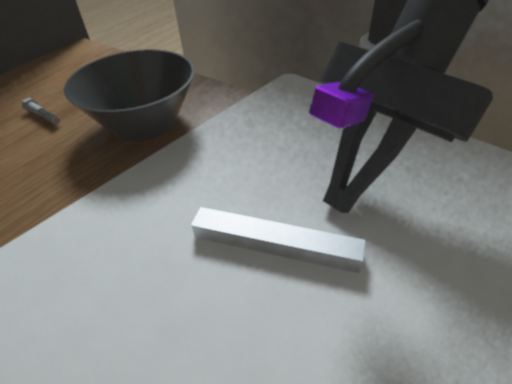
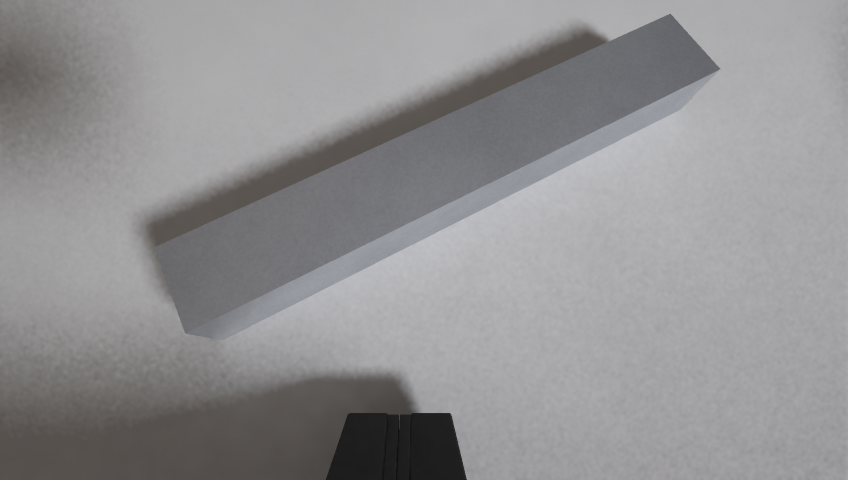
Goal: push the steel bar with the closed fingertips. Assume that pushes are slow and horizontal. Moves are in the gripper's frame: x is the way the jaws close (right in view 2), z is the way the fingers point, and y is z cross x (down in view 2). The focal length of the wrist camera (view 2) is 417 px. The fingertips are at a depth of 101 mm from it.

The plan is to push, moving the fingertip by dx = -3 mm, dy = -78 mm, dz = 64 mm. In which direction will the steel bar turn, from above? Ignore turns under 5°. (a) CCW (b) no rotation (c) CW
c

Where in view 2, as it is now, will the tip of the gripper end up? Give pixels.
(395, 93)

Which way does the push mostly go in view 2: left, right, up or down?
up

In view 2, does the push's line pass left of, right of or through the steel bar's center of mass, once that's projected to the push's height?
Left of it

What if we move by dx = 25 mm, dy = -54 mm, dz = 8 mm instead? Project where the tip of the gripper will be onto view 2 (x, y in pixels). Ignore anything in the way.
(515, 225)
